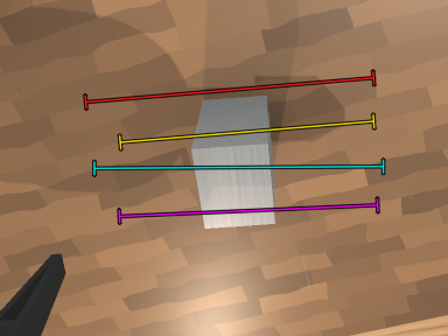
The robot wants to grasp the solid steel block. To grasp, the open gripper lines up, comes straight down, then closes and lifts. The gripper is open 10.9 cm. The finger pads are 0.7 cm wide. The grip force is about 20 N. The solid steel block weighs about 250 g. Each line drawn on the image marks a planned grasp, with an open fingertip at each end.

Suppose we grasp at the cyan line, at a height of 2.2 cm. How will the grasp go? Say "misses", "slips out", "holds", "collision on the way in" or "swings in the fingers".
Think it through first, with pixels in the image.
Open fingertips: (94, 168) and (383, 166)
Way in: clear.
The fingers overlap it by 1.4 cm from their tips.
Width at the pads: 2.6 cm
Once gripped, the pads press on it head-on.
Weight: about 250 g
Center of mass: (237, 159), 0.1 cm horizontally from the middle of where it's gripped
The pads can hold that.
Answer: holds
